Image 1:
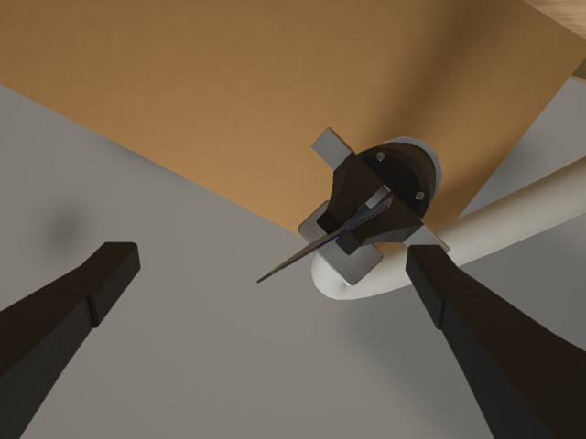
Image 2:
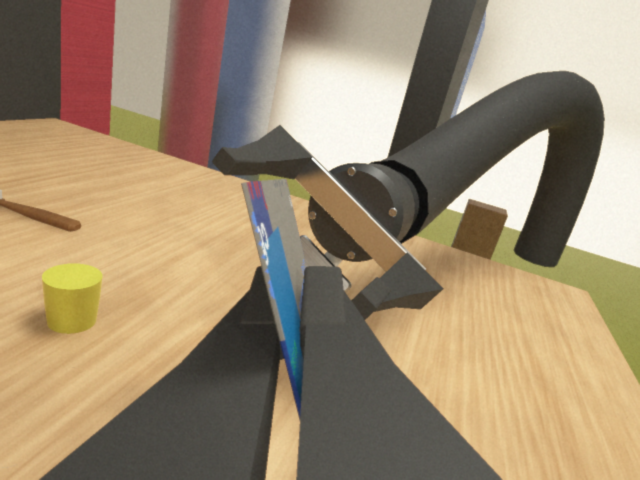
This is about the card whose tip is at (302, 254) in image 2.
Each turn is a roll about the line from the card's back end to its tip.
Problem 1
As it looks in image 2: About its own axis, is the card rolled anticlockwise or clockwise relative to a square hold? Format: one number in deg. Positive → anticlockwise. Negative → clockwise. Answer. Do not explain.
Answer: 13
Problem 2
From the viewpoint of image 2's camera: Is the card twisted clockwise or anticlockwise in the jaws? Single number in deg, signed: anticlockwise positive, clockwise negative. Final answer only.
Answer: 13
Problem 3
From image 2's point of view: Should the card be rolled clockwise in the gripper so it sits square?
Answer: yes
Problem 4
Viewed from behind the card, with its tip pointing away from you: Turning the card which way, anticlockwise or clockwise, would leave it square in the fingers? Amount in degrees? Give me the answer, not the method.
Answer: clockwise, 13°
